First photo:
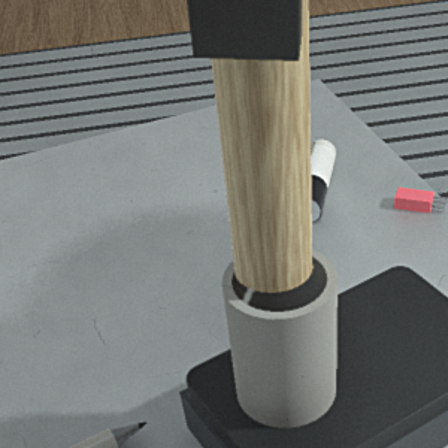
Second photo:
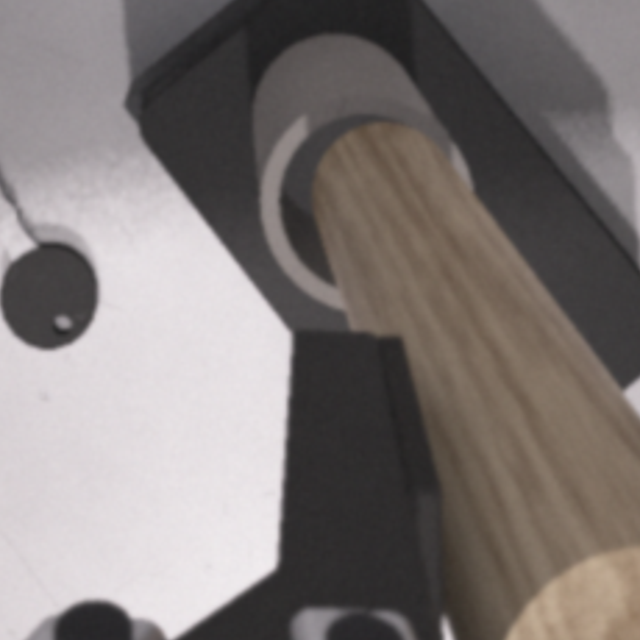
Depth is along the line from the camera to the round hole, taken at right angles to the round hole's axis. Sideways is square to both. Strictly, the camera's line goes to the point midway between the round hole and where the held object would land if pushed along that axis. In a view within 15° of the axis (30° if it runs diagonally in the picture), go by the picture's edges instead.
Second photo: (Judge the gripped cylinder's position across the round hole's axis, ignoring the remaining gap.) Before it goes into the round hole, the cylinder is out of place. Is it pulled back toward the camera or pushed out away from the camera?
Pulled back

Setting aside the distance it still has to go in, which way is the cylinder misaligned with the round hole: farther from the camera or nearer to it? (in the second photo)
Nearer

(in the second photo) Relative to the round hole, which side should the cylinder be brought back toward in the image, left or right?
Left

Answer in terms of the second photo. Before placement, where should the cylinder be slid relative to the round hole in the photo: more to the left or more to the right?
It should be slid more to the left.

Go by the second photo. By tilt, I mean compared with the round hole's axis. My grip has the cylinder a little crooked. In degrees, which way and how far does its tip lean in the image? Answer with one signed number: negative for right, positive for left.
2°

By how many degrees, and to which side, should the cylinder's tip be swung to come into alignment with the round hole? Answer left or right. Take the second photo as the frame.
2 degrees, right

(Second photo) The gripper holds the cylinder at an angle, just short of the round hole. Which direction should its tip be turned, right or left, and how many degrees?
Right, 2 degrees
